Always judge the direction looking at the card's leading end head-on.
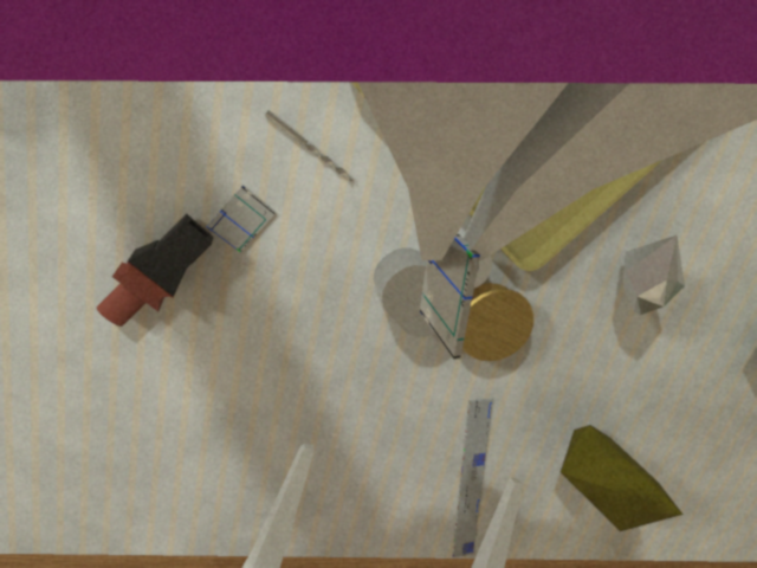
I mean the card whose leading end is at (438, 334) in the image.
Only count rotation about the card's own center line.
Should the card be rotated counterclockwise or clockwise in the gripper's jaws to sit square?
counterclockwise
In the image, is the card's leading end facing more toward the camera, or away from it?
away
